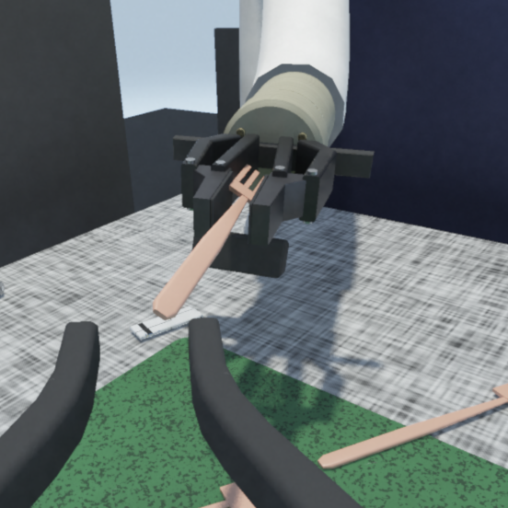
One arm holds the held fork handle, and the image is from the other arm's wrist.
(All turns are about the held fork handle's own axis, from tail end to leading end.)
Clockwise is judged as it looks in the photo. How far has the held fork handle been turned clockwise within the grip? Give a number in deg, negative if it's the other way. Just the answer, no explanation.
30
